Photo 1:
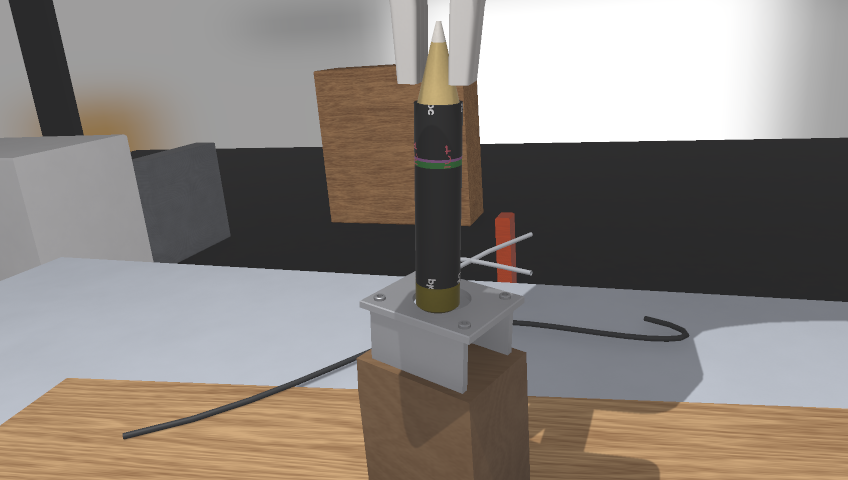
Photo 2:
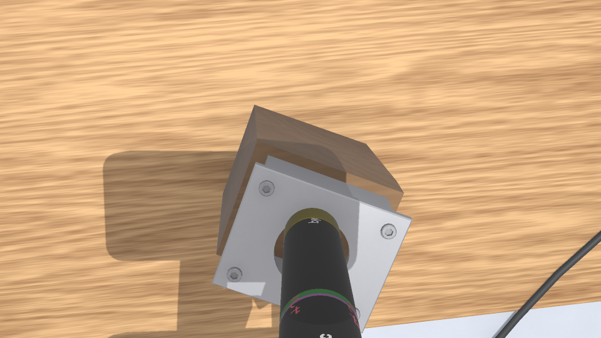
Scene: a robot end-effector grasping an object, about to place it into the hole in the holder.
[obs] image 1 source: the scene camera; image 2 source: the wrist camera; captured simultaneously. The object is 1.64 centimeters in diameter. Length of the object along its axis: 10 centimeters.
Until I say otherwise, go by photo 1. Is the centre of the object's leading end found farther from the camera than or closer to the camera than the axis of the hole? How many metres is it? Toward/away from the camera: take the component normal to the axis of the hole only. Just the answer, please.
Closer, 0.0063 m
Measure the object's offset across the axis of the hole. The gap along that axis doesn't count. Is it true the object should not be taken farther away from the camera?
No
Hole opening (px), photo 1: [442, 297]
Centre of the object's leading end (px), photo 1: [437, 304]
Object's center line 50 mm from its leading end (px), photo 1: [438, 173]
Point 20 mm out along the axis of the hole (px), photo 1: [442, 248]
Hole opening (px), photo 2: [311, 253]
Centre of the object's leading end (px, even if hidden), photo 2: [311, 233]
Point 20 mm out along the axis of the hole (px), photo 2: [313, 282]
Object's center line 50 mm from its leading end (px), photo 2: [318, 316]
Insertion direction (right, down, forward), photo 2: [-0.01, -0.25, 0.97]
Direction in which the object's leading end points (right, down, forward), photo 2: [-0.01, -0.25, 0.97]
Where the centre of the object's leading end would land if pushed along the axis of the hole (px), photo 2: [311, 233]
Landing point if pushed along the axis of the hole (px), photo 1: [437, 305]
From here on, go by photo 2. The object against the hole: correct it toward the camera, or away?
away
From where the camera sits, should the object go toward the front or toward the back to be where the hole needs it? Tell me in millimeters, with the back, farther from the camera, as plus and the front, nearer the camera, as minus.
+6.5 mm
